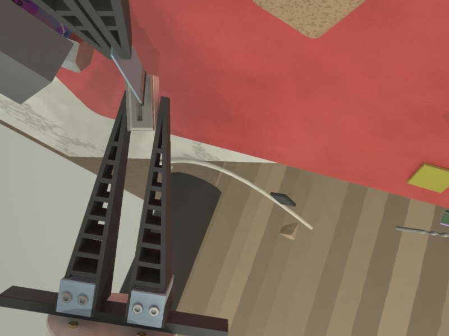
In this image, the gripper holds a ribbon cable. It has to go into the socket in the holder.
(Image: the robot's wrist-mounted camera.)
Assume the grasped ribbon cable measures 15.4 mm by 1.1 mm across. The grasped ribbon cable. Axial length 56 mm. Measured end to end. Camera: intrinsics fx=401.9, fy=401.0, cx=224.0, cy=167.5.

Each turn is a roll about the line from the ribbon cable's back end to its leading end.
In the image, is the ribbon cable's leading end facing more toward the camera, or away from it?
away
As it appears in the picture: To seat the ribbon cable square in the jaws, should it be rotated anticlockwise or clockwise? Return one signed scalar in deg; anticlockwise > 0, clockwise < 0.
3
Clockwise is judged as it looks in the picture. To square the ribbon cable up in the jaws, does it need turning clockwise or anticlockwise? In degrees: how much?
anticlockwise, 3°
